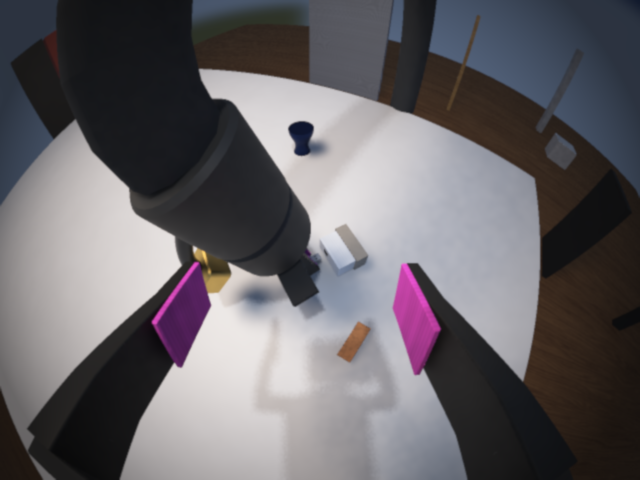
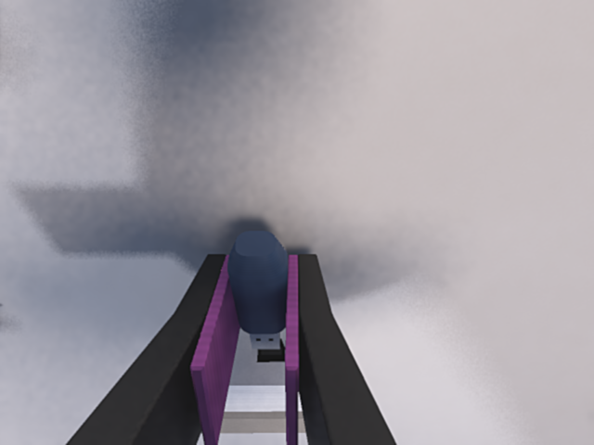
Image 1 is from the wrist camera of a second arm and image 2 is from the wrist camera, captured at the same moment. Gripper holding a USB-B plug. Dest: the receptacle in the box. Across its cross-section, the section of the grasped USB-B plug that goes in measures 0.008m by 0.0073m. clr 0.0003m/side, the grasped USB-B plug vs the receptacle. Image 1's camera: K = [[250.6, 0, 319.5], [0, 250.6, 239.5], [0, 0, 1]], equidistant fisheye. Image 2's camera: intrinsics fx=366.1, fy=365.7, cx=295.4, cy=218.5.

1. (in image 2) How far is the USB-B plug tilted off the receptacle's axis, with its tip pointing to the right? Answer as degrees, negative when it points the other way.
0
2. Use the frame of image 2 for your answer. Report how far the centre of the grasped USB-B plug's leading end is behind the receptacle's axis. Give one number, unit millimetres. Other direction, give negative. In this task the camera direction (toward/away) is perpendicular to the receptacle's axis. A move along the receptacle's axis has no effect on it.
0
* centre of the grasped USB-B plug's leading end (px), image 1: (319, 256)
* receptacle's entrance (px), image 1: (325, 253)
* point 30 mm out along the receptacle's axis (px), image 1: (302, 264)
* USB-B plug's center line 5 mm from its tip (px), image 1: (316, 258)
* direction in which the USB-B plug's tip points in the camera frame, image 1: [0.88, -0.41, 0.25]
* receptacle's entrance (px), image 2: (271, 349)
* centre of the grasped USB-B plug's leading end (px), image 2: (266, 337)
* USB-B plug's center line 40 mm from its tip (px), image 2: (256, 248)
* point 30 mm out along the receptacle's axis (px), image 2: (265, 295)
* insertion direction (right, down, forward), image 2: [0.00, 0.71, 0.70]
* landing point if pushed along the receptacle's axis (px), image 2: (268, 350)
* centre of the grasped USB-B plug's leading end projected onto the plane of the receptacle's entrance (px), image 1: (326, 253)
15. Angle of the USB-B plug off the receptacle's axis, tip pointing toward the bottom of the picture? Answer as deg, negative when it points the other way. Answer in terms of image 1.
0
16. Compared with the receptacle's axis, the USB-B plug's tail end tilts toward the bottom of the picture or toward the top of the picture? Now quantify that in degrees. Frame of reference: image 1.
0°
